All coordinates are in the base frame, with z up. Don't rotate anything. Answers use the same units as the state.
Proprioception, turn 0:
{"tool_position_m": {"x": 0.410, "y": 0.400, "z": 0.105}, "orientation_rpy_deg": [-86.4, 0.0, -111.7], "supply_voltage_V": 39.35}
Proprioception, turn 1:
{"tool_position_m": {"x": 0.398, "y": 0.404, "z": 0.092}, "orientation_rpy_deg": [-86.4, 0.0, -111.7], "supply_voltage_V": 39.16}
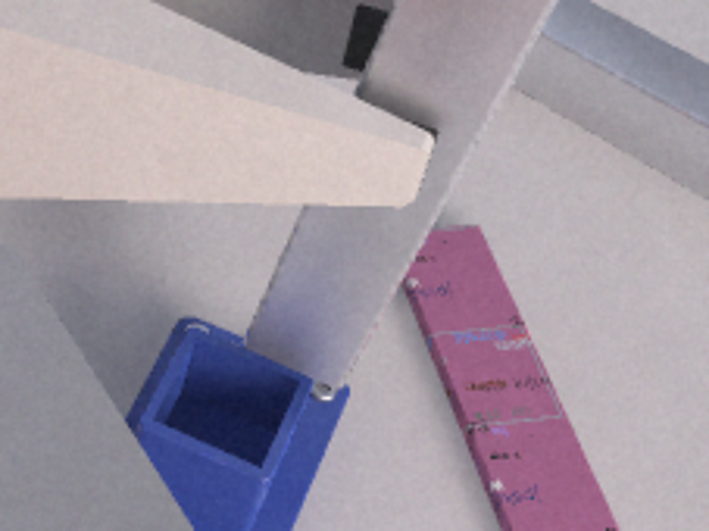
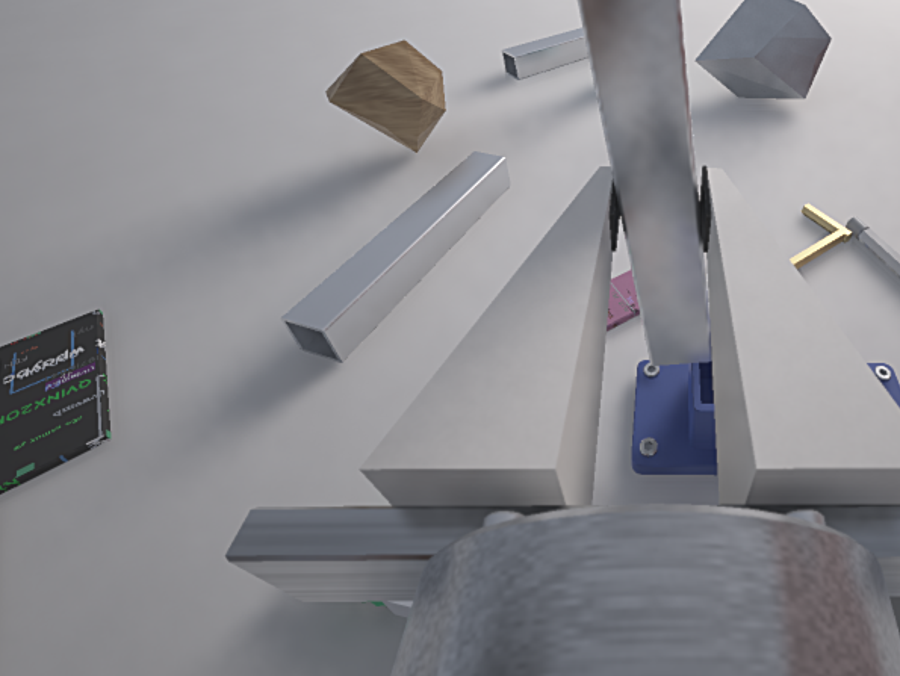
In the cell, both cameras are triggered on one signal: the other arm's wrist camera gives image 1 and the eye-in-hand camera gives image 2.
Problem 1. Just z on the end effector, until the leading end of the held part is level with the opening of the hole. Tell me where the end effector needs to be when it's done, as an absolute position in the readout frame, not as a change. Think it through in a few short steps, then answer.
Now at {"x": 0.398, "y": 0.404, "z": 0.092}
Move by {"x": 0.000, "y": 0.000, "z": -0.007}
x: 0.398 + 0.000 = 0.398
y: 0.404 + 0.000 = 0.404
z: 0.092 - 0.007 = 0.085
Answer: {"x": 0.398, "y": 0.404, "z": 0.085}
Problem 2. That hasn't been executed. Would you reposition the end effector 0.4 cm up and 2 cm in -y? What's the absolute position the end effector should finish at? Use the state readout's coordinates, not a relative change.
{"x": 0.398, "y": 0.384, "z": 0.096}
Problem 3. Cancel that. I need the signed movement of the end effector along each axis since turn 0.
{"x": -0.012, "y": 0.004, "z": -0.013}
